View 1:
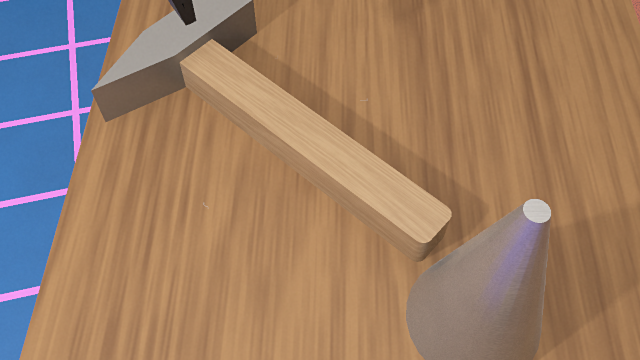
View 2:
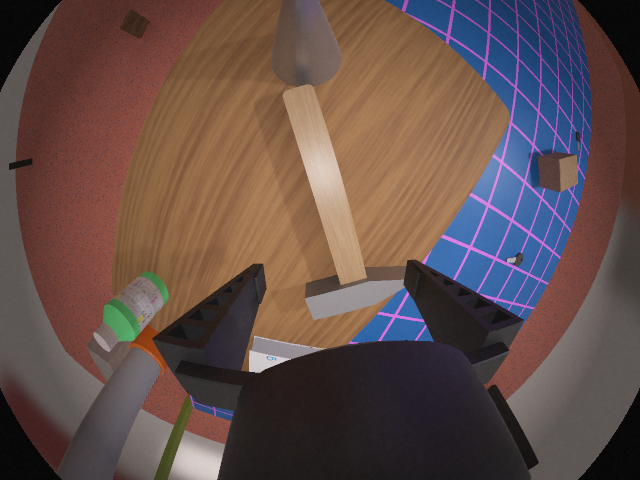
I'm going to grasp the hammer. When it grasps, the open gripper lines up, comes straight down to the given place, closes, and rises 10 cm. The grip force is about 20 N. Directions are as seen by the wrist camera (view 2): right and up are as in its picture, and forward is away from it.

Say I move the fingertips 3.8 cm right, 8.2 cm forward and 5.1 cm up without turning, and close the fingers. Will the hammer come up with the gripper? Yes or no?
No
